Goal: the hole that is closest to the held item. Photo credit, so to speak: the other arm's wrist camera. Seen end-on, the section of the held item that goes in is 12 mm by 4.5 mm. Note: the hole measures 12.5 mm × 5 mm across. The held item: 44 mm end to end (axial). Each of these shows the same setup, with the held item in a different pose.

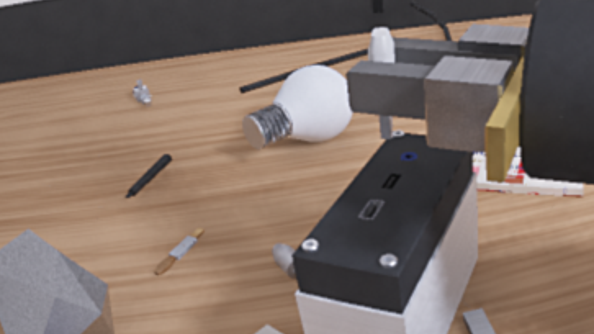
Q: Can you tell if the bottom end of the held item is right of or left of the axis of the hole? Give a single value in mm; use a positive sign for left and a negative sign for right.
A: 0.2
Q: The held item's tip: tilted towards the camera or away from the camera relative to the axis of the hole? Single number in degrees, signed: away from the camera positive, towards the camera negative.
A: 0

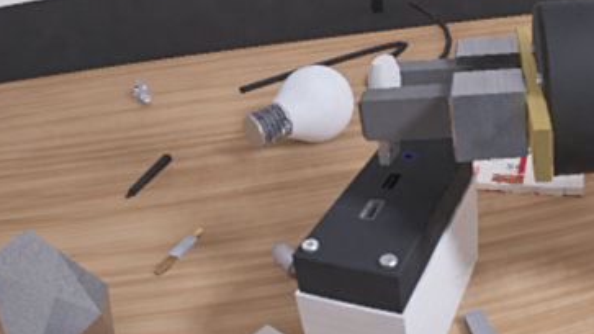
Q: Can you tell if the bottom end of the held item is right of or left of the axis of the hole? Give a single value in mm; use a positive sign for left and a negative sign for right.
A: -0.2
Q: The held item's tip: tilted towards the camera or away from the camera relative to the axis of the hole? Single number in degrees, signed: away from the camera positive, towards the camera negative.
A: 0

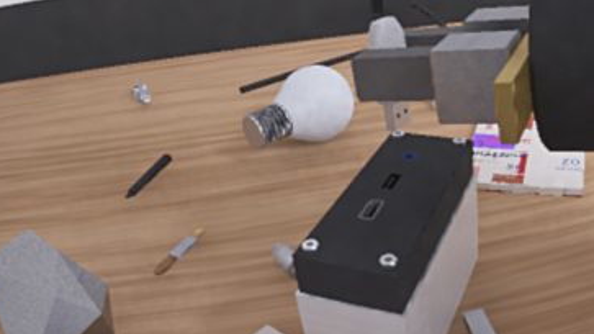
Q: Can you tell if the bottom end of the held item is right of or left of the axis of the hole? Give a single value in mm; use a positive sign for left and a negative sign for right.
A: -5.1
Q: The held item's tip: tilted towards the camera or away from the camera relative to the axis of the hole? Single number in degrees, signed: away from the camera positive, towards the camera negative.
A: -5

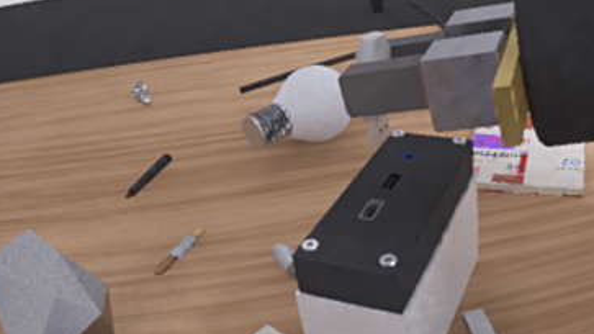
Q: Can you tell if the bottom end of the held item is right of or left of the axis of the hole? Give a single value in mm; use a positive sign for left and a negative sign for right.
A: 3.5
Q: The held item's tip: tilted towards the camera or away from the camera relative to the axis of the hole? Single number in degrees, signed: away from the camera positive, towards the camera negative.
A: -3

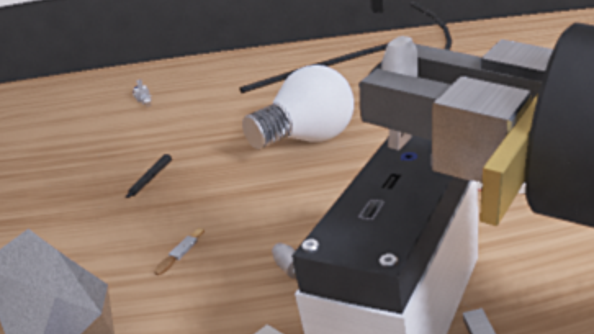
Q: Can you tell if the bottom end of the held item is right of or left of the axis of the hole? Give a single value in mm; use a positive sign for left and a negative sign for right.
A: -5.0
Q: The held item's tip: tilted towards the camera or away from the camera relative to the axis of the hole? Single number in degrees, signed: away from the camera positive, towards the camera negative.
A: 3

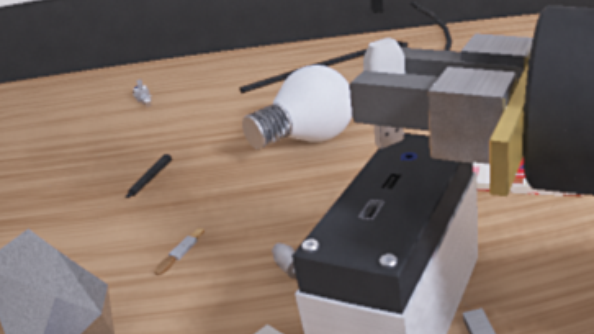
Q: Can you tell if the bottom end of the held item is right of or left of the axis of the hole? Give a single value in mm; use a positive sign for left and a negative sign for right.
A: -0.5
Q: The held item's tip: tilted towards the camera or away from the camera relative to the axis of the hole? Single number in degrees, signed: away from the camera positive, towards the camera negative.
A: 0

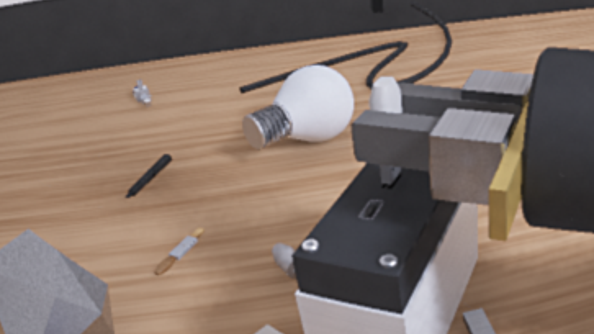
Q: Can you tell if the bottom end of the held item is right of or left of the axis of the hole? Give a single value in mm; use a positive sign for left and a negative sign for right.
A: 0.0
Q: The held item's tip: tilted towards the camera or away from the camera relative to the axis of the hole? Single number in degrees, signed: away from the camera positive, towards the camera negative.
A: 0

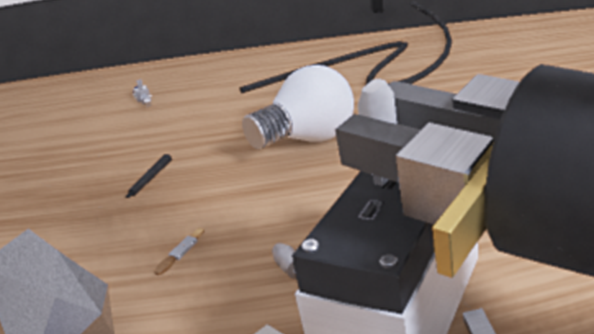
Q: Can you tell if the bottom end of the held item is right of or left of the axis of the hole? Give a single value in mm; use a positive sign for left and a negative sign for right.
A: 2.3
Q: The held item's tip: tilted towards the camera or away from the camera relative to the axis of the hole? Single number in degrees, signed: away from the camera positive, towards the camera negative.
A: 5
